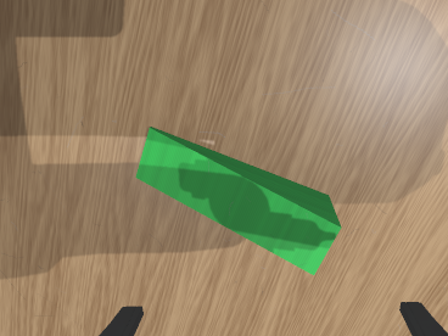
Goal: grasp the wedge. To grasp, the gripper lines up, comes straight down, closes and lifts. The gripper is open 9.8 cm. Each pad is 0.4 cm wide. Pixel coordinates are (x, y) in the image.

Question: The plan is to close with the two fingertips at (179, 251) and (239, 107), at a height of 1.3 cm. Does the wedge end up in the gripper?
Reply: Yes.
